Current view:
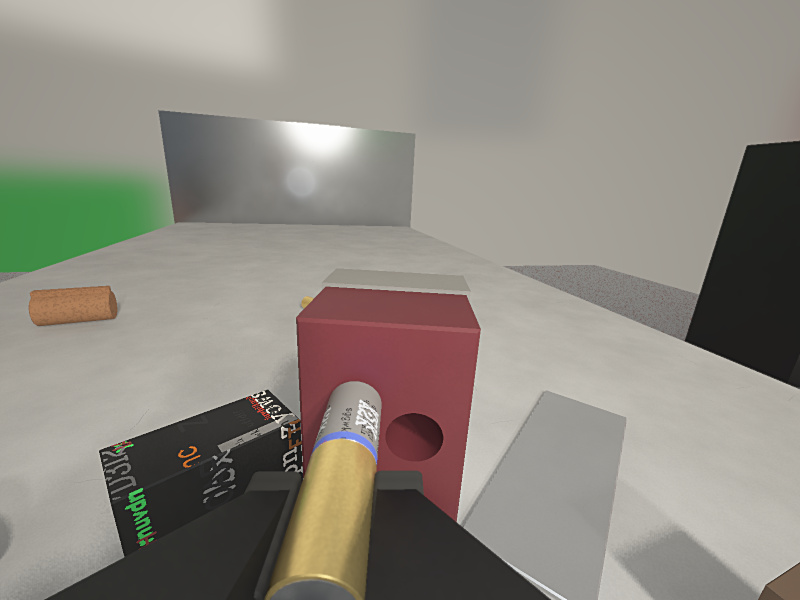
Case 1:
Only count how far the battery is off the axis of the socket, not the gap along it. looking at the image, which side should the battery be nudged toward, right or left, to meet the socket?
right
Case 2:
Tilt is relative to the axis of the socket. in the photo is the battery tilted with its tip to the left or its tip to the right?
left
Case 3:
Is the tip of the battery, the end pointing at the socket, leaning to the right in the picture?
No
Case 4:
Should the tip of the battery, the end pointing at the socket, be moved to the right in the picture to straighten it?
Yes
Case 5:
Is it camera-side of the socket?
Yes.
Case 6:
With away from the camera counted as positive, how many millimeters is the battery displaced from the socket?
-9 mm
